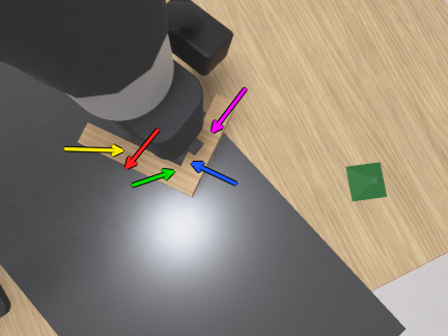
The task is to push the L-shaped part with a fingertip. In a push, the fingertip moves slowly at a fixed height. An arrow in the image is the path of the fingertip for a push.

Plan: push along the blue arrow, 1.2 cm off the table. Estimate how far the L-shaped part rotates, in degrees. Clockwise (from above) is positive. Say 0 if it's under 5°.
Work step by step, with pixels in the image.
The push goes from (235, 183) to (193, 163).
In the image, it goes mostly left.
The center of mass is at (168, 151).
The push's line passes through the center of mass.
Pushing left, through the center of mass, slides it with almost no turn.
Answer: 0
